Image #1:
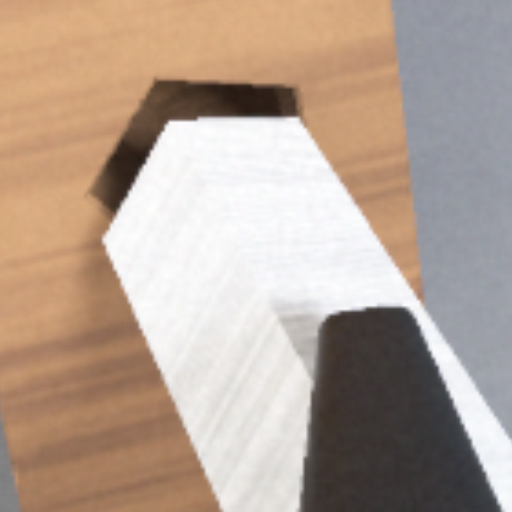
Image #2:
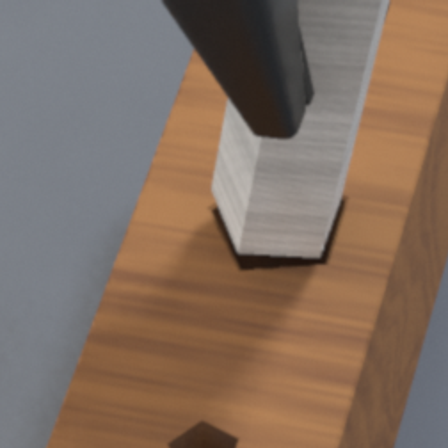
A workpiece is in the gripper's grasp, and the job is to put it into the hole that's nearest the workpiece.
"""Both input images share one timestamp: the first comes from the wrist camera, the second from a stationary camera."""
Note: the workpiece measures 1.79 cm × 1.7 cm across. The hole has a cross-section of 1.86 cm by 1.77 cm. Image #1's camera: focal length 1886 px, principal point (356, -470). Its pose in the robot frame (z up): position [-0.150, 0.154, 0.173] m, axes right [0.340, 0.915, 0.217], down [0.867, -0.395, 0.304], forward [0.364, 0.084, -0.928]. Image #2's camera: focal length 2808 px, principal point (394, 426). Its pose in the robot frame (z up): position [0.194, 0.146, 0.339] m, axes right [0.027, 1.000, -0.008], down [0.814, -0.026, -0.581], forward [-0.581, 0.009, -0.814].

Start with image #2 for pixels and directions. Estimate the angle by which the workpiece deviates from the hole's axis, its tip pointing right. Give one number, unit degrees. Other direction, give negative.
-10
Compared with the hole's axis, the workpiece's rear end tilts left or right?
right
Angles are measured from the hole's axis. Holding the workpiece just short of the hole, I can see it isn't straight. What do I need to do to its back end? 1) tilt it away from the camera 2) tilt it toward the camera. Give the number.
1
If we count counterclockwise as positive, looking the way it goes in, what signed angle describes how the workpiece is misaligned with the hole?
-2°
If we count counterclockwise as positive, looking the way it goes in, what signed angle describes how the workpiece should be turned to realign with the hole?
2°
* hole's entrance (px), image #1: (208, 170)
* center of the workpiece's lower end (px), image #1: (215, 203)
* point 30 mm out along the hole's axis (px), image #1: (272, 446)
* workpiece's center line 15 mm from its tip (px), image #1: (280, 322)
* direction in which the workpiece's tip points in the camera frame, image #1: [-0.38, -0.26, 0.88]
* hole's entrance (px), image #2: (279, 220)
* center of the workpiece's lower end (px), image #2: (277, 210)
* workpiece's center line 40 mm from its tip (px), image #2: (319, 13)
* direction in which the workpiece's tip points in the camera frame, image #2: [-0.17, 0.54, 0.82]
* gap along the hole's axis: 3 mm
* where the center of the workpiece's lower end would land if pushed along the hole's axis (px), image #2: (278, 225)
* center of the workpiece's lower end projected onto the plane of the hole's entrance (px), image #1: (209, 178)
